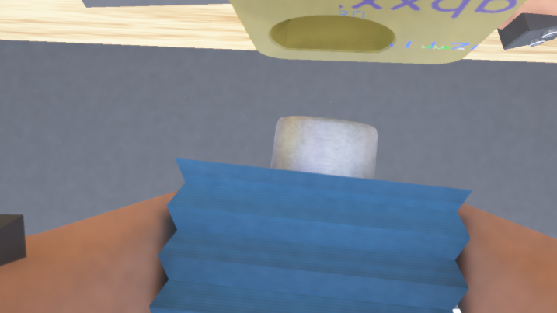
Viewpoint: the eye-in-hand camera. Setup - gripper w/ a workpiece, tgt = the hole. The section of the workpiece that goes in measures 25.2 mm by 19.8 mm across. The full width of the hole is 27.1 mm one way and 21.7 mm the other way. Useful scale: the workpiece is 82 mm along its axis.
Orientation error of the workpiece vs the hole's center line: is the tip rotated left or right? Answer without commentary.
right
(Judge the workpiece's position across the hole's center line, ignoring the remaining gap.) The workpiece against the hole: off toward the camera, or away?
away
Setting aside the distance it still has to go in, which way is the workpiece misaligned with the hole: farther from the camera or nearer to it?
Farther
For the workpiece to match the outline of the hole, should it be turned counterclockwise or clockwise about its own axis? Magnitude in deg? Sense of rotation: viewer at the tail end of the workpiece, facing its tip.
2° counterclockwise
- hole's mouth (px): (331, 39)
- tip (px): (327, 124)
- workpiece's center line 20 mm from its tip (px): (318, 207)
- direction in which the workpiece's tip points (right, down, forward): [0.11, -0.97, 0.20]
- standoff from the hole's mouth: 17 mm
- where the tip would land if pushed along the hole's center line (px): (329, 60)
